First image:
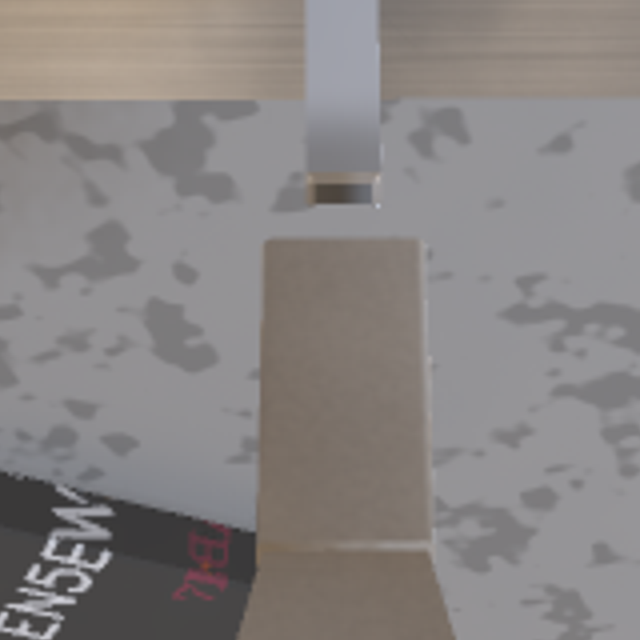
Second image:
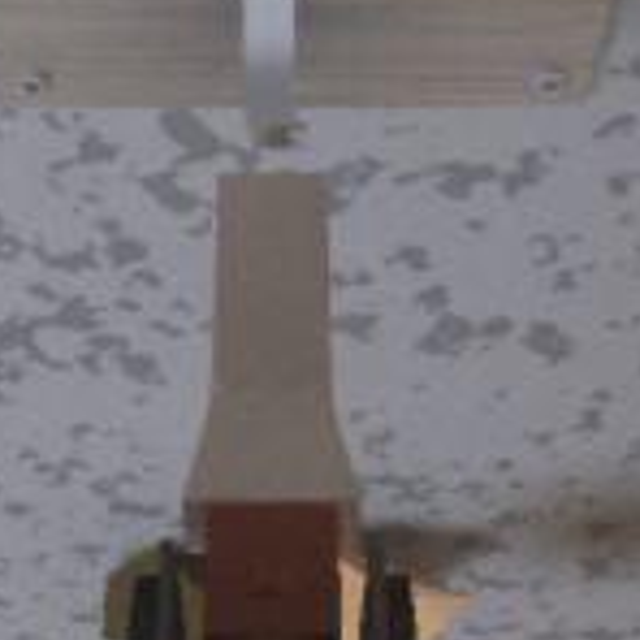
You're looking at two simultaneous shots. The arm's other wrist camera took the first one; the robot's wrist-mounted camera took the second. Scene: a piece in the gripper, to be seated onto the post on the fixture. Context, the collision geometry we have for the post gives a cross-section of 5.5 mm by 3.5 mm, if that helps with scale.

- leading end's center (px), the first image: (344, 277)
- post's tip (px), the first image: (343, 194)
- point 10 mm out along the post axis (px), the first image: (344, 302)
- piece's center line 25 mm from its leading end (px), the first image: (345, 583)
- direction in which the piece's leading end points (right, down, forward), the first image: [-0.01, -0.81, 0.58]
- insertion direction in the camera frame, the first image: [-0.01, -0.81, 0.58]
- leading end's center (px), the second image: (270, 199)
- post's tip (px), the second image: (269, 142)
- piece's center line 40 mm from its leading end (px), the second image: (272, 562)
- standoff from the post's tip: 7.7 mm
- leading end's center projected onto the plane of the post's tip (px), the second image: (269, 142)
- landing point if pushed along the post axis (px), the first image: (343, 194)
